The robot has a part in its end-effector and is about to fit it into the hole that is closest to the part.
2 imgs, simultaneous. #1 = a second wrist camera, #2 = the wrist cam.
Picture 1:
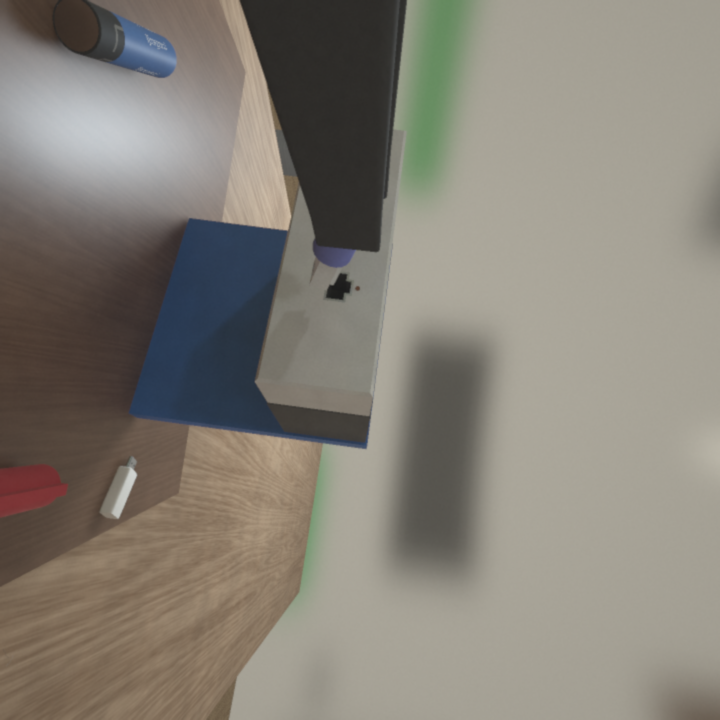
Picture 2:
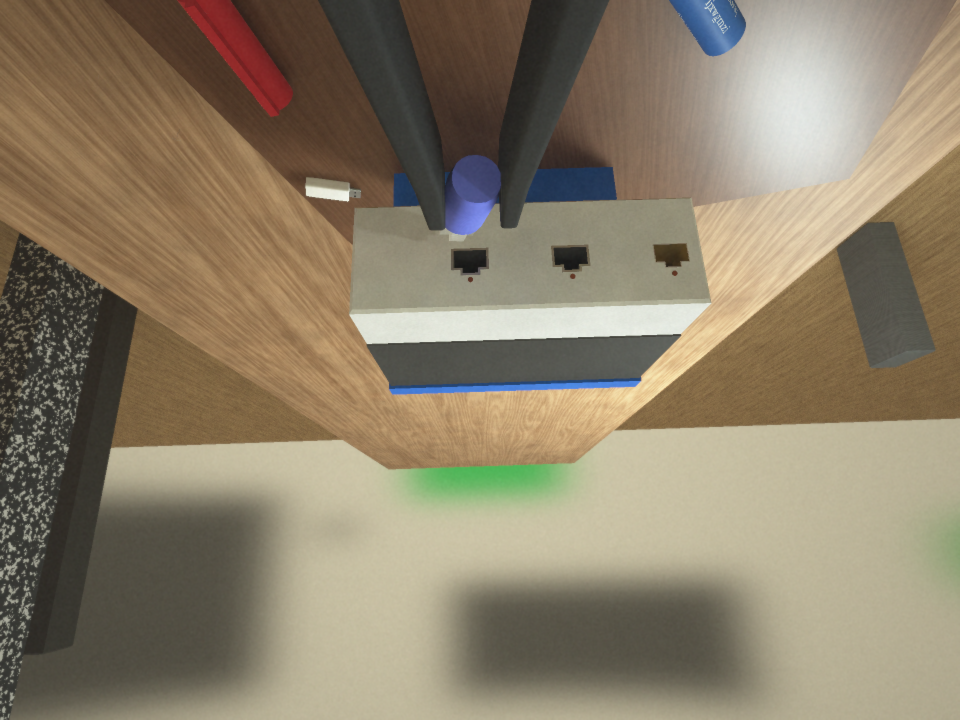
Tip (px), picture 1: [319, 276]
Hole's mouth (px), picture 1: [336, 285]
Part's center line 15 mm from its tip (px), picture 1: [331, 251]
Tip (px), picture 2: [456, 225]
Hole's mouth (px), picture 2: [469, 258]
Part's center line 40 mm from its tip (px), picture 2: [473, 186]
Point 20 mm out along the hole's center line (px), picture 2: [468, 228]
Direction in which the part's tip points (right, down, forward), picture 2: [-0.16, 0.01, 0.99]
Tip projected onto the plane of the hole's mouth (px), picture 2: [457, 246]
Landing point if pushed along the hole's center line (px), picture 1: [321, 293]
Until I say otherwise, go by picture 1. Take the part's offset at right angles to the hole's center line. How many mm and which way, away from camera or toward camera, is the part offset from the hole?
3 mm toward the camera.
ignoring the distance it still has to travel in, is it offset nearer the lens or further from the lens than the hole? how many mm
nearer the lens, 3 mm
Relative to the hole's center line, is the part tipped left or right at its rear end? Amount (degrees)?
Right, 19°
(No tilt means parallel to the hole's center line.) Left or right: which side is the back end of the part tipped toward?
Right
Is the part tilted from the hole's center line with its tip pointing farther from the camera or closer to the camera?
Closer
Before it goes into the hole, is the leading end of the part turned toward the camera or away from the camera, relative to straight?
toward
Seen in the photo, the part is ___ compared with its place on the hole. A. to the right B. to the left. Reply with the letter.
B
